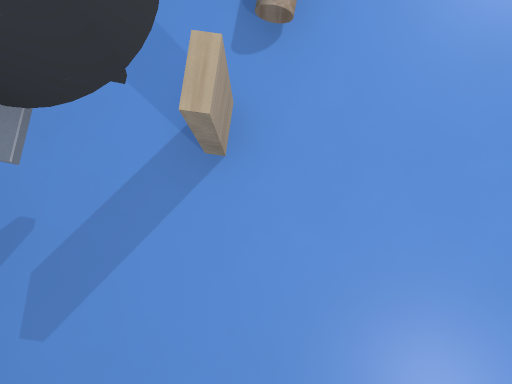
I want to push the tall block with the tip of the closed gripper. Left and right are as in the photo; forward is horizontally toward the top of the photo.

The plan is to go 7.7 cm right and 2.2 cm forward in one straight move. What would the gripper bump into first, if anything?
The tall block
